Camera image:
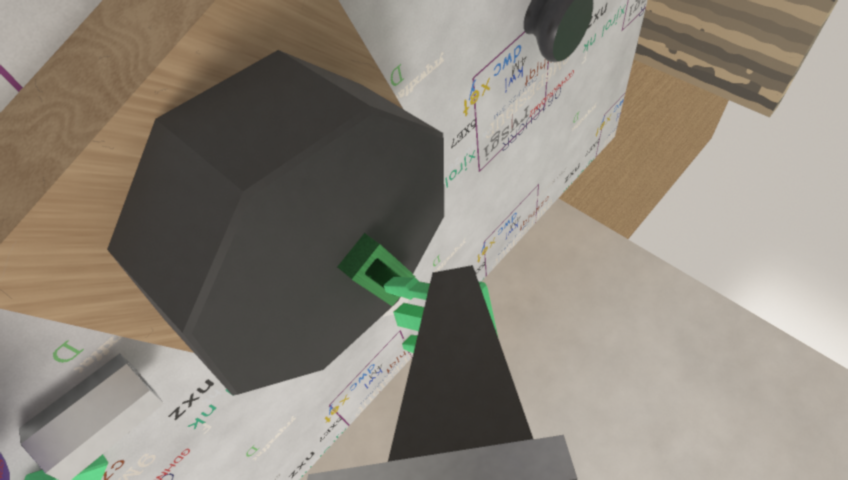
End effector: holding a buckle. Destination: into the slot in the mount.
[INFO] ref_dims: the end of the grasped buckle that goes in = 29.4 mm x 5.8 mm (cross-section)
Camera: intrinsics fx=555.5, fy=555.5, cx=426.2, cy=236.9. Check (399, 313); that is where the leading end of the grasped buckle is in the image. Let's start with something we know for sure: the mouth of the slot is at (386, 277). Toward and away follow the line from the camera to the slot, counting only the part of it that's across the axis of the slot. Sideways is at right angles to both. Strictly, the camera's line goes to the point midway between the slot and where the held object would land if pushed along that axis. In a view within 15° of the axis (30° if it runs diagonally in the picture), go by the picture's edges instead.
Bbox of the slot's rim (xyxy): [363, 256, 406, 296]
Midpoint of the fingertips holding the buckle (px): (464, 325)
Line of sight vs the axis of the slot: 63°
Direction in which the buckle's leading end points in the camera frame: [-0.78, -0.09, 0.62]
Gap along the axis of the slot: 13.7 mm
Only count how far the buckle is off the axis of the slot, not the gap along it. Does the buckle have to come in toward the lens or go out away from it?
out
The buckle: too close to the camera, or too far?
Too close
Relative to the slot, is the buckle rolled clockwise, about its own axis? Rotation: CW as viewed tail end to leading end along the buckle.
Yes
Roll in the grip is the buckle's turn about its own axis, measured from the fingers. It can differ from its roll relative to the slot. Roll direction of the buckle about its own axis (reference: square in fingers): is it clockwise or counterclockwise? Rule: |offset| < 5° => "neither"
neither
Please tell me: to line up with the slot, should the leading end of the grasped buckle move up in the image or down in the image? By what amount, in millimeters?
Up, 6.9 mm
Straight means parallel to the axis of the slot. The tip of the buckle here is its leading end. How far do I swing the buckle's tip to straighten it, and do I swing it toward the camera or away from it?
19°, toward the camera
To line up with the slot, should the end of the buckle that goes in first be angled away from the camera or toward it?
toward
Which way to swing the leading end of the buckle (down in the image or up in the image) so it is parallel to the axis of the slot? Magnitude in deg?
Up, 20°
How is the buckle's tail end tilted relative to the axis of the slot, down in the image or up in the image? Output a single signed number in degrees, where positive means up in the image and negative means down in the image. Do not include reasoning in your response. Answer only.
+20
